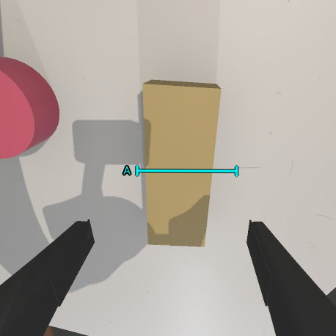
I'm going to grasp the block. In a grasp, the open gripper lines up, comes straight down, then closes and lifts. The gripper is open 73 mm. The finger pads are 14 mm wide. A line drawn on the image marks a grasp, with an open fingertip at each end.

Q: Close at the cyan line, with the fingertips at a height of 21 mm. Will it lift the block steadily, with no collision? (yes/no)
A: yes
